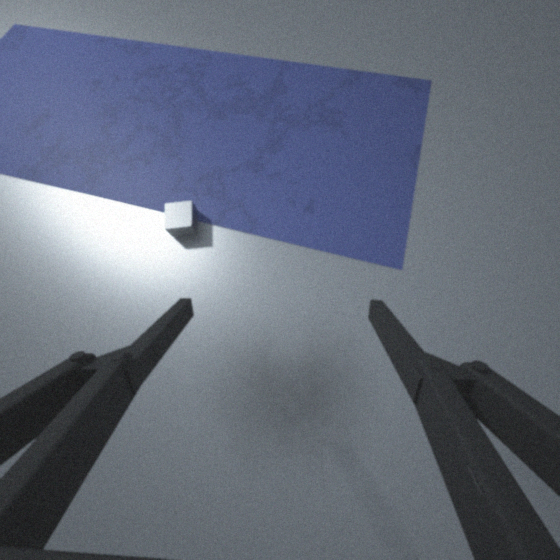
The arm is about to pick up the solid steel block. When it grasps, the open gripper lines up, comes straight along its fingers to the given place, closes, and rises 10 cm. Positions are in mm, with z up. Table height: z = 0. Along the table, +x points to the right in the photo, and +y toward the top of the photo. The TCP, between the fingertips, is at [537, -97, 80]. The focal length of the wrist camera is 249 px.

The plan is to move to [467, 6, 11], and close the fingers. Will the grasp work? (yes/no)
yes
